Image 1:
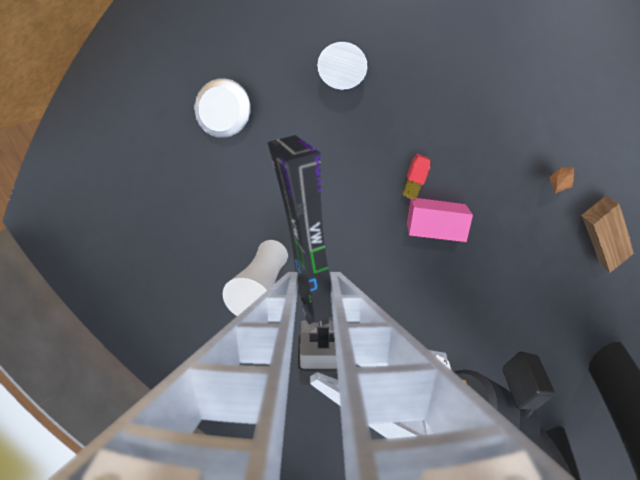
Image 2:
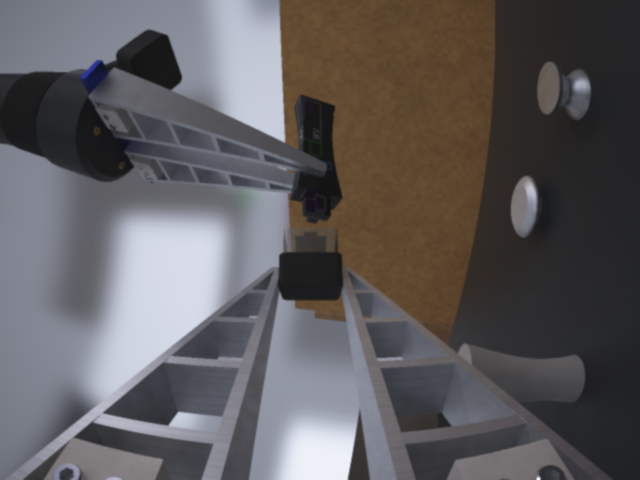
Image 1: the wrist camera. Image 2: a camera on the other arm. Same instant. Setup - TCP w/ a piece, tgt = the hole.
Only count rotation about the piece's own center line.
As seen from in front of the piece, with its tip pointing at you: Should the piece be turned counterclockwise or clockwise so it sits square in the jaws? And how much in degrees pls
22.6° counterclockwise

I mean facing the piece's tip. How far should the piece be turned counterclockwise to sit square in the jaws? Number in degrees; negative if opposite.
22.6

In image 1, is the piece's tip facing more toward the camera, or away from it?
away

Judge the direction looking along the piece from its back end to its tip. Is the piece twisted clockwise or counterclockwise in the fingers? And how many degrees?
22.6° counterclockwise
